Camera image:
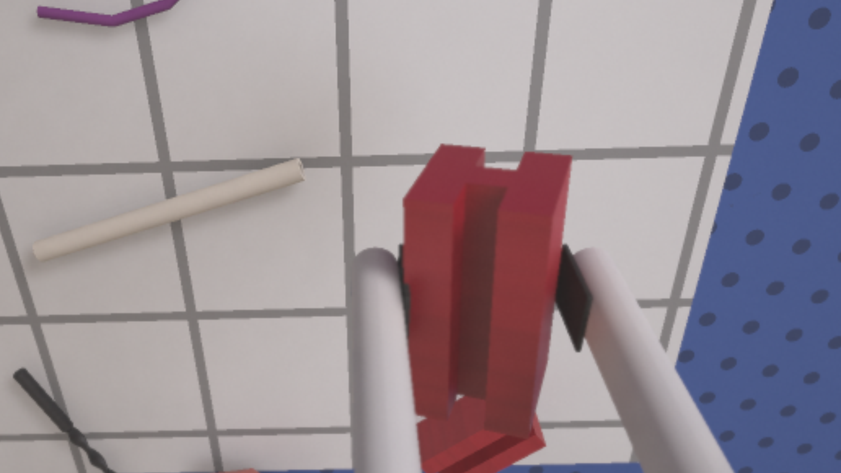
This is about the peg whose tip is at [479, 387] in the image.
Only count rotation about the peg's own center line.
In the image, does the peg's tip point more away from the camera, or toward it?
Away

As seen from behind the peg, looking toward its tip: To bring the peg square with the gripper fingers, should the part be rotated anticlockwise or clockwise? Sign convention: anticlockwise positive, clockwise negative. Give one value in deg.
21

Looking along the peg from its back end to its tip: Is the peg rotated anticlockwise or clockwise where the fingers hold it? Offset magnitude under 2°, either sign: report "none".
Clockwise

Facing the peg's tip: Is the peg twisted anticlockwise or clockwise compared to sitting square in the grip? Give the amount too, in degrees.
21° anticlockwise
